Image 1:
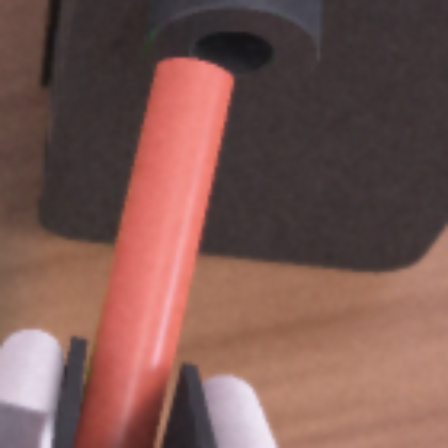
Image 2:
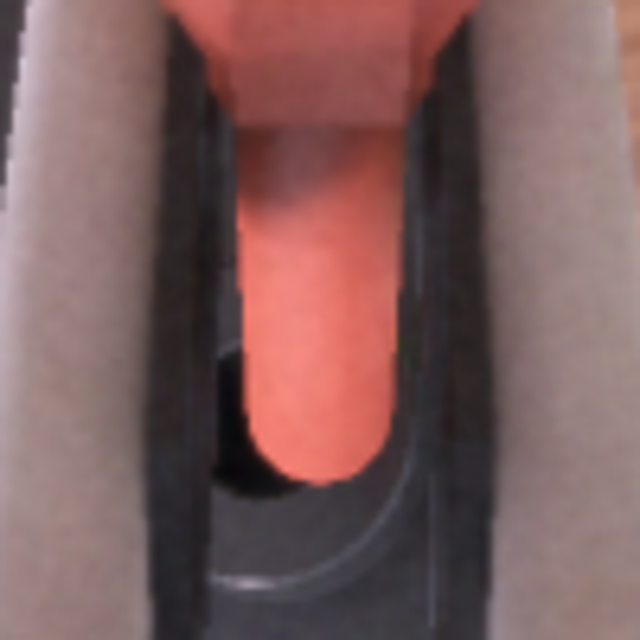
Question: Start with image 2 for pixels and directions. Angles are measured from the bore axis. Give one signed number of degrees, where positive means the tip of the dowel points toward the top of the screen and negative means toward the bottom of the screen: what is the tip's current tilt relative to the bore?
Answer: -10.6
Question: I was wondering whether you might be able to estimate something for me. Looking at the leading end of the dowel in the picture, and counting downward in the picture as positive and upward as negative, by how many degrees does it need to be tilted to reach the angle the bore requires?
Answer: -10.6°
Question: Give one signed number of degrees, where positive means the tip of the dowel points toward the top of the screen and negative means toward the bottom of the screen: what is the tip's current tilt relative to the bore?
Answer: -10.6
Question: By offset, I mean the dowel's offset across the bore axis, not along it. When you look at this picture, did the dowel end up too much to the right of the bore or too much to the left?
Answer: right
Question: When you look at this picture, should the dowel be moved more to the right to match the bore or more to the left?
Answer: left
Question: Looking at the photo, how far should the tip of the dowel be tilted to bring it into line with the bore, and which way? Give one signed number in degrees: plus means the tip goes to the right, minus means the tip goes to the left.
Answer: 7.6°
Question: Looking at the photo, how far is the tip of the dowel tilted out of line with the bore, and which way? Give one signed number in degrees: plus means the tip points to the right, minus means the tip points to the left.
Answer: -7.6°
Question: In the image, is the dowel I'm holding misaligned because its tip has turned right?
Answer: No
